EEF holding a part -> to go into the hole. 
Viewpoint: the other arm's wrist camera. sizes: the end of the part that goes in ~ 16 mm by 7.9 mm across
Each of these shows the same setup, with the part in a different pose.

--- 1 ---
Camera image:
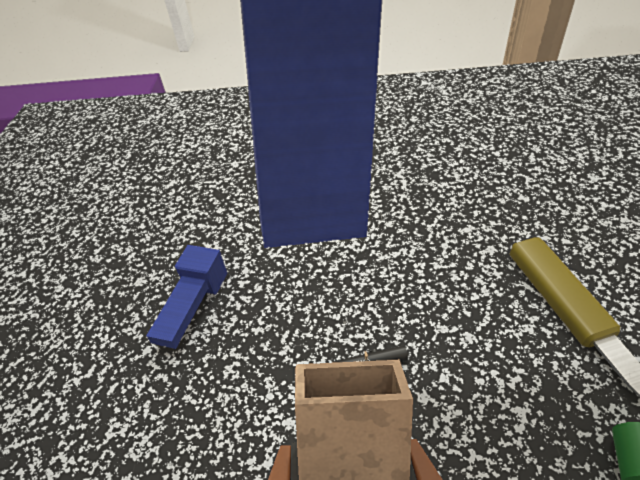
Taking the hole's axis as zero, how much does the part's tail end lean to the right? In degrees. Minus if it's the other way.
2
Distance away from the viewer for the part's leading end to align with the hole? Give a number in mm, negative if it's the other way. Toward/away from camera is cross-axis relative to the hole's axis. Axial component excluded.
1
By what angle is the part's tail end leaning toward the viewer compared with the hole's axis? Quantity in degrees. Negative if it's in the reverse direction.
16
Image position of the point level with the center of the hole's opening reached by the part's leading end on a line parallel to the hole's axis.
[317, 383]
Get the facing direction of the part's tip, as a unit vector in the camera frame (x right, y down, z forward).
[0.00, 0.82, 0.57]

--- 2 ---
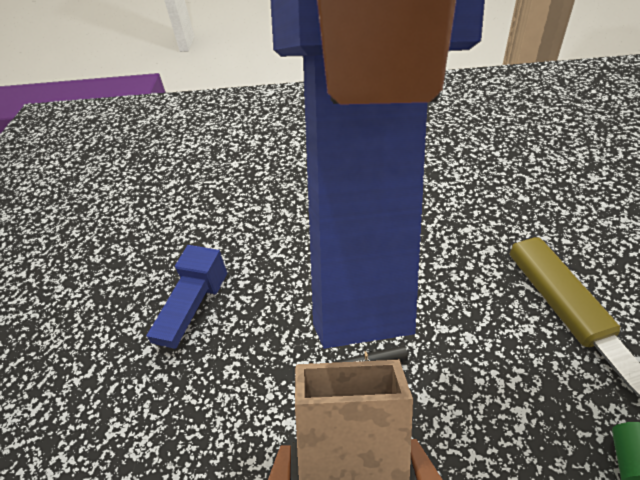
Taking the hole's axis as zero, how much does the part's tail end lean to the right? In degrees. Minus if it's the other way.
0
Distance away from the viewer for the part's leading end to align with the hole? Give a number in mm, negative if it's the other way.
0
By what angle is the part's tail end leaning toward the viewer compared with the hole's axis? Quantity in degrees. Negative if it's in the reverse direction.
2
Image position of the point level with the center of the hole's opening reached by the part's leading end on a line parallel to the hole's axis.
[362, 381]
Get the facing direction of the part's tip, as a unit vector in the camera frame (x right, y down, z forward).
[0.03, 0.93, 0.36]

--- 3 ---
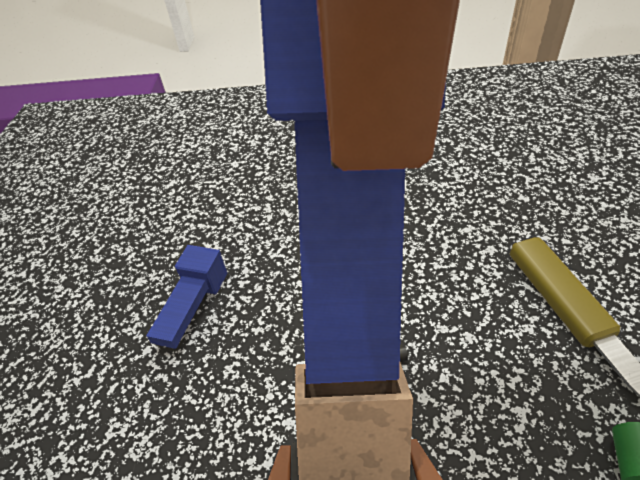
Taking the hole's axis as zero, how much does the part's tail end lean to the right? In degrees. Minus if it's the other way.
0
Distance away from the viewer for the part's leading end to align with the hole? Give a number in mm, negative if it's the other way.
0
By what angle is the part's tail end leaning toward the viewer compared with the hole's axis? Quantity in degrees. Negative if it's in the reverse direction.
0
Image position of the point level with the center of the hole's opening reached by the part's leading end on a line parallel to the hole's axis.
[350, 380]
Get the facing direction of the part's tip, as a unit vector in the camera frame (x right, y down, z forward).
[0.03, 0.95, 0.32]

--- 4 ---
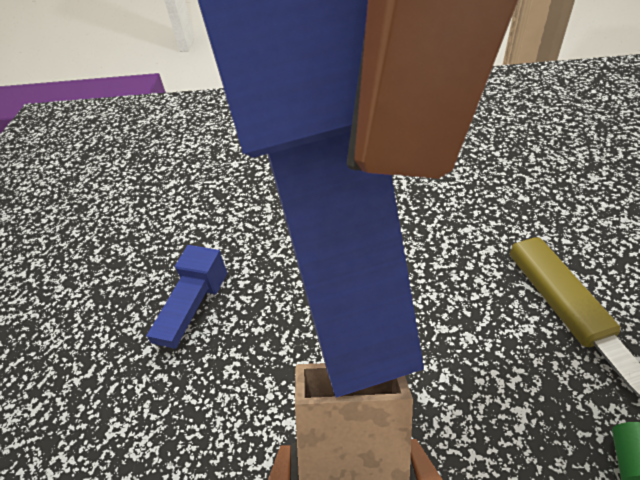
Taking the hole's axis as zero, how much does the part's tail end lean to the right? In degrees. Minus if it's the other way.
-11
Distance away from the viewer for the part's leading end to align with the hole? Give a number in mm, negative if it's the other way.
0
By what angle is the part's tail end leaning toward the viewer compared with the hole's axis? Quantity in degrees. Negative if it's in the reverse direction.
6
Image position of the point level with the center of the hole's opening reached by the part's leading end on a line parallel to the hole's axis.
[373, 381]
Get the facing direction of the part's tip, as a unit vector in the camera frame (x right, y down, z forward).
[0.22, 0.89, 0.40]

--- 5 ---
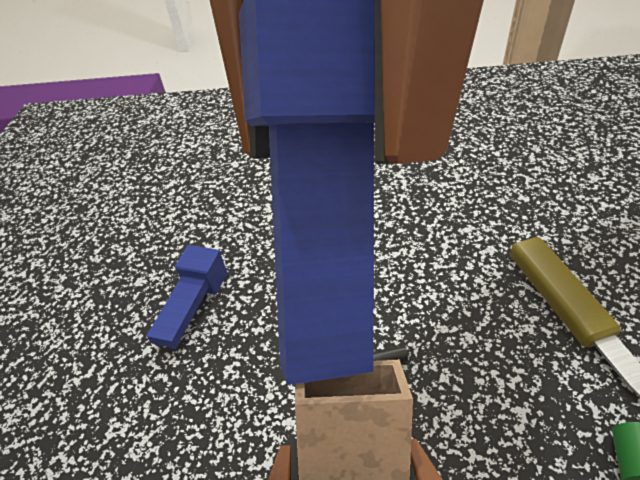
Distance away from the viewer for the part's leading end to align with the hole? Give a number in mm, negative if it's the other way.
-3
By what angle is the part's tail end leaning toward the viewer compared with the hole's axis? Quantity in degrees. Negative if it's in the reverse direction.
-6
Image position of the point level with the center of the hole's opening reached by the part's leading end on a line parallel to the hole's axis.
[325, 371]
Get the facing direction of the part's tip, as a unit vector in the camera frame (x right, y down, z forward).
[0.02, 0.97, 0.22]

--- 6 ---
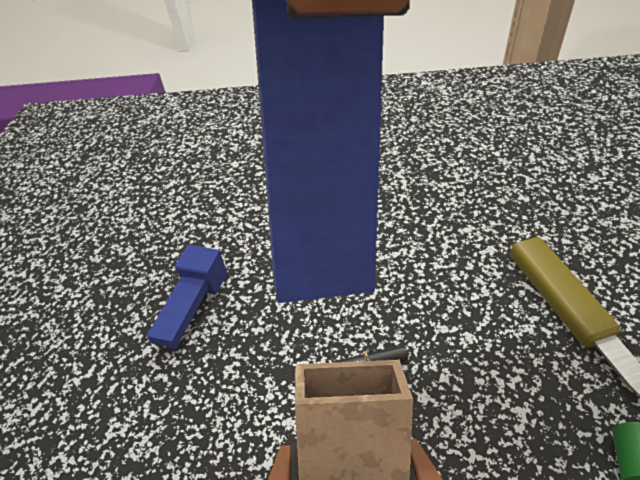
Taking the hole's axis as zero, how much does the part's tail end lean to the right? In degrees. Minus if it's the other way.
0
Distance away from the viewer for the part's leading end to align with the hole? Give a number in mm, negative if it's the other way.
0
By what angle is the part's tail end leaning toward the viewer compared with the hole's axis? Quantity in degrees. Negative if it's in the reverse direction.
7
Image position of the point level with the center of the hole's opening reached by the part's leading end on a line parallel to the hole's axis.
[325, 380]
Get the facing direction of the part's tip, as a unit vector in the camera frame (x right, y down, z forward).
[0.02, 0.90, 0.44]

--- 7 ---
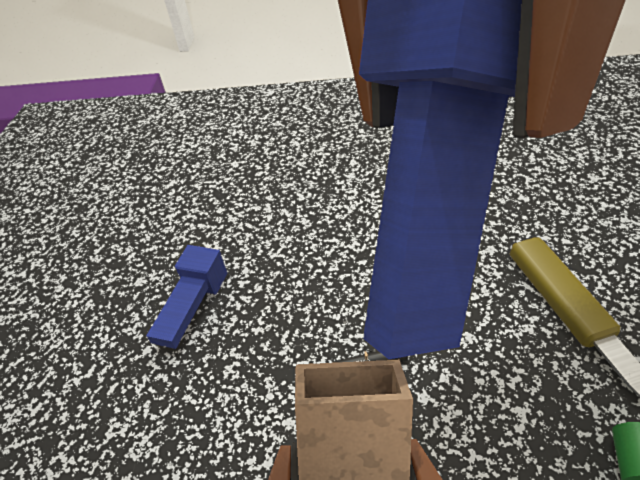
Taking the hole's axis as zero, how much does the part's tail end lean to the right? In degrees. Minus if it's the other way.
7
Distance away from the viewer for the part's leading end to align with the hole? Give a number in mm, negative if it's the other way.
-4
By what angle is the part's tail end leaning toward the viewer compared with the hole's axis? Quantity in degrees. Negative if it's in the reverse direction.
-6
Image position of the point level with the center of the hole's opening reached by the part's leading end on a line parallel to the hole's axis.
[410, 371]
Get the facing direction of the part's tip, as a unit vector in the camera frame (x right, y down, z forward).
[-0.11, 0.97, 0.24]

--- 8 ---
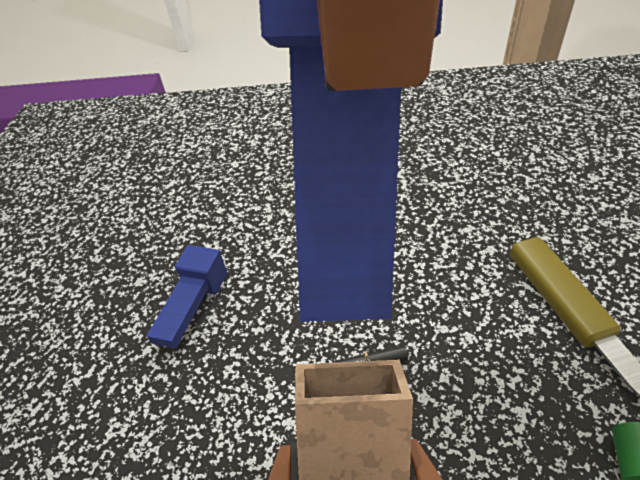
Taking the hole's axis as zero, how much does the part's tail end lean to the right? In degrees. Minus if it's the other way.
1
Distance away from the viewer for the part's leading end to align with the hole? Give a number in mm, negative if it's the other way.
-4
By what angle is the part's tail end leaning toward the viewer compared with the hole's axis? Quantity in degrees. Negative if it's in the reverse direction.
3
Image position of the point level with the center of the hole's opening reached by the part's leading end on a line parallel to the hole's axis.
[344, 366]
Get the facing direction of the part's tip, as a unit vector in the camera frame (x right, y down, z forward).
[0.02, 0.93, 0.37]
